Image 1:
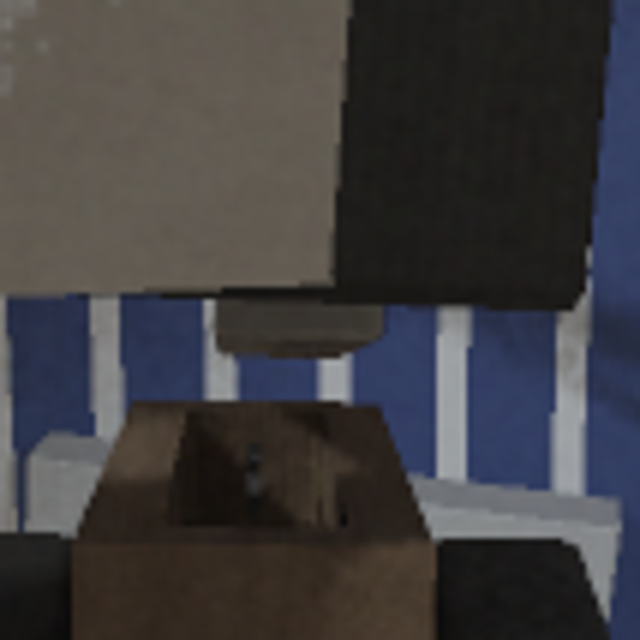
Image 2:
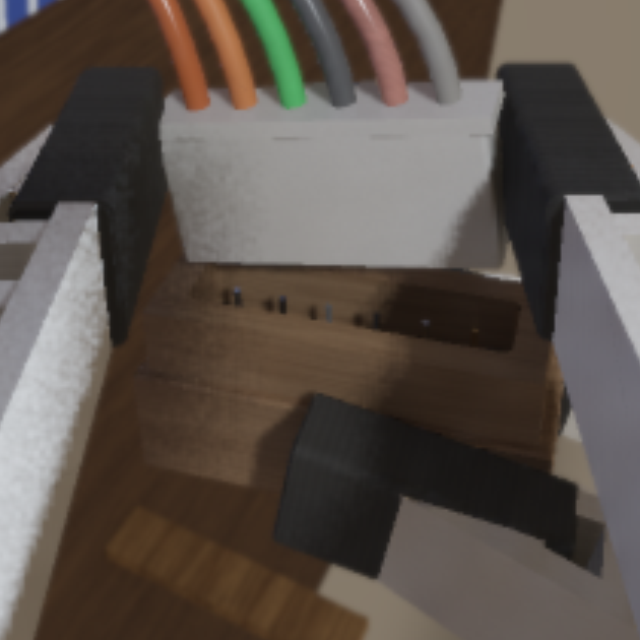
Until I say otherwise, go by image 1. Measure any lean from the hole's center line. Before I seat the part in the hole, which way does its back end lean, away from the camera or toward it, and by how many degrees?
Away from the camera, by 8 degrees.
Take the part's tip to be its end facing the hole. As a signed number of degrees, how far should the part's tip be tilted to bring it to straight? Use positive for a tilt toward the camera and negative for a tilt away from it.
-8°
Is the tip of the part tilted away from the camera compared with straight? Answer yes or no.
no
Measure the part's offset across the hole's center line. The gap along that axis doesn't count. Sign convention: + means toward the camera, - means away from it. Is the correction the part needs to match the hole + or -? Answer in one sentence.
The correction is +.
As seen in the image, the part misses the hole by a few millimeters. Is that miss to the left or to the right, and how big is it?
To the right, 1.9 mm
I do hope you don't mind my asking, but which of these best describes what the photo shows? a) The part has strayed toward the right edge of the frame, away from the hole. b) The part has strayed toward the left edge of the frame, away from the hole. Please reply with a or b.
a
